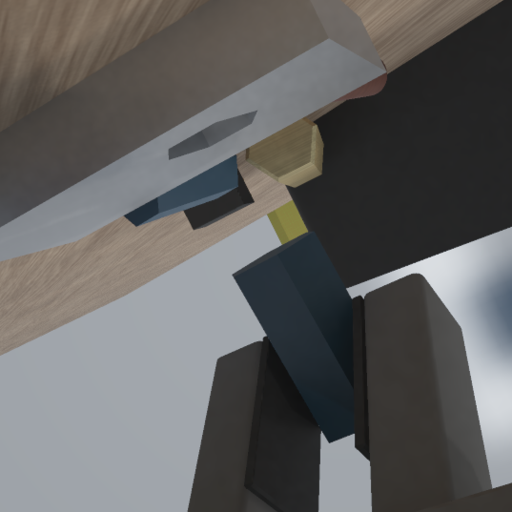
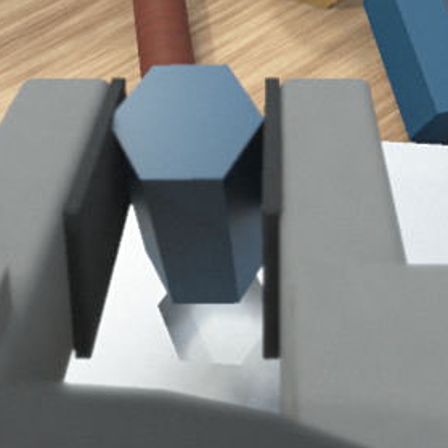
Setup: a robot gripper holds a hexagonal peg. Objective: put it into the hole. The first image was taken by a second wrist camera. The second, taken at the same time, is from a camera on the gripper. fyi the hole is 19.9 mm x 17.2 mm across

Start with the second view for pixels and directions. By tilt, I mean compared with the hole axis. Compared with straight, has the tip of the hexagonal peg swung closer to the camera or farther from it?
closer
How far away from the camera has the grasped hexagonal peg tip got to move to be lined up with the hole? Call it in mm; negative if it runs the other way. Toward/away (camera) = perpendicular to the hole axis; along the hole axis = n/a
-0.2
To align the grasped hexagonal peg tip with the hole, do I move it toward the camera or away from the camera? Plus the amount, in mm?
Toward, 0.2 mm
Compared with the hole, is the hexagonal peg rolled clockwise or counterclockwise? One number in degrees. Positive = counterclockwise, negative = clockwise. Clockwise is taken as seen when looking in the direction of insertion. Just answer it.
4
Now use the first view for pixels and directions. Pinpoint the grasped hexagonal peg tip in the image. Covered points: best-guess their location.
(271, 253)
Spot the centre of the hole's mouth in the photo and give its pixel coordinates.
(212, 135)
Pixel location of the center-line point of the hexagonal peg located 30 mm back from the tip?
(350, 392)
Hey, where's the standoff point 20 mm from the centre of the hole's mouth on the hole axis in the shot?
(261, 233)
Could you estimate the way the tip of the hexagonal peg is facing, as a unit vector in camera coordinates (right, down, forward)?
[-0.48, -0.87, -0.08]
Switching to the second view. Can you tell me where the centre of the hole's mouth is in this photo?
(216, 309)
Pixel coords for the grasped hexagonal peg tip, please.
(208, 249)
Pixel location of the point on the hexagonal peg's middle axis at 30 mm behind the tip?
(189, 138)
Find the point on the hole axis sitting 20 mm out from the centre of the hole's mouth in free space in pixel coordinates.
(209, 262)
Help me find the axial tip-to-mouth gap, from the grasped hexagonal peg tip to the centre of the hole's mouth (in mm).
24.0 mm
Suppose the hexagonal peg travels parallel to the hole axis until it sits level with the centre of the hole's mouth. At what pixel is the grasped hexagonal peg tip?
(216, 308)
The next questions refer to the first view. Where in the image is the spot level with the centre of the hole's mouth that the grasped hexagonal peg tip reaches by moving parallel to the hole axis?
(212, 135)
